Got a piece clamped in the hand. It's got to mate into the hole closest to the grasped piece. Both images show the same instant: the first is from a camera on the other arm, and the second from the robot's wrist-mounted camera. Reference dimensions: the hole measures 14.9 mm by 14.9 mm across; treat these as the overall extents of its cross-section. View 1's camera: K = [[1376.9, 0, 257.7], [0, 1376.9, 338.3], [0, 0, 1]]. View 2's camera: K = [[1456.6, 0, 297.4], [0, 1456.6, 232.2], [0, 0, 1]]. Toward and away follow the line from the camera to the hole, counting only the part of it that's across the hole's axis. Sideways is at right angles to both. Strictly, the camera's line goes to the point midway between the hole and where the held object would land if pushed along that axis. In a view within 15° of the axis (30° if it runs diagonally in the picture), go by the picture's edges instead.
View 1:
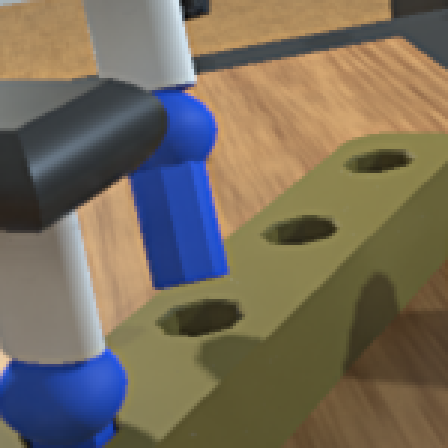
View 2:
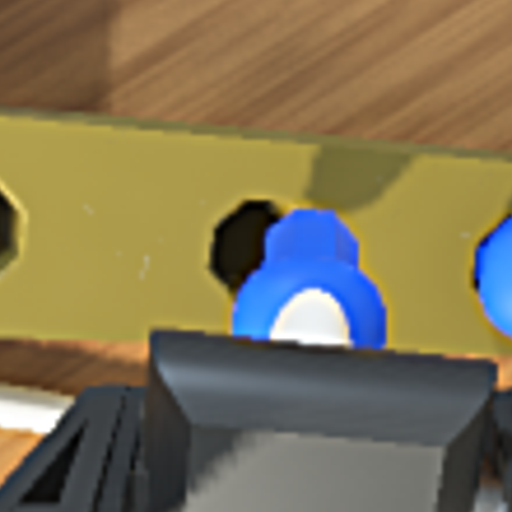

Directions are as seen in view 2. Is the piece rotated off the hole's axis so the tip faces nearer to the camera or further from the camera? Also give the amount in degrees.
Further, 11 deg

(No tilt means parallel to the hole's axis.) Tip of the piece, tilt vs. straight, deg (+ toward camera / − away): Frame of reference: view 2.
-11°

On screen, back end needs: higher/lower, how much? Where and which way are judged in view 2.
Higher, 21°

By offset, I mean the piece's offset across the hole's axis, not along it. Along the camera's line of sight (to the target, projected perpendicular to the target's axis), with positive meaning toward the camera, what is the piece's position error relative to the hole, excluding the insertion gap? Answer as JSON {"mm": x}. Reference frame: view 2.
{"mm": -3}
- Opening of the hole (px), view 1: x=201, y=317
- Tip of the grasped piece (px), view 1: x=191, y=282
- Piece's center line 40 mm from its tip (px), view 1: x=143, y=63
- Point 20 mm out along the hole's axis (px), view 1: x=183, y=215
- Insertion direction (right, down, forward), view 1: [0.14, 0.90, 0.42]
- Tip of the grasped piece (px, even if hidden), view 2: x=310, y=250
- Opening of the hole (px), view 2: x=262, y=250
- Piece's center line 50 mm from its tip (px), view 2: x=307, y=424
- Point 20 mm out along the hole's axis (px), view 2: x=307, y=277
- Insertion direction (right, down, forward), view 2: [-0.33, -0.17, 0.93]
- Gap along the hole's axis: 9 mm
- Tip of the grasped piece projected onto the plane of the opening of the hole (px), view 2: x=290, y=239
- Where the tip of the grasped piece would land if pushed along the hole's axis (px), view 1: x=199, y=327

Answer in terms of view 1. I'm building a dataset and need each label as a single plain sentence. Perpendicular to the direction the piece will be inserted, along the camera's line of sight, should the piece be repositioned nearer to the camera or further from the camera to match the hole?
It should be repositioned further from the camera.

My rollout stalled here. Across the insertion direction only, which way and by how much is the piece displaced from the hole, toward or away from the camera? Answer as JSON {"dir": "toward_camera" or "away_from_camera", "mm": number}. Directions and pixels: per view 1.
{"dir": "toward_camera", "mm": 5}

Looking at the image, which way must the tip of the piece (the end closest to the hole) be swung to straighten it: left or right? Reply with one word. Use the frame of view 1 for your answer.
left
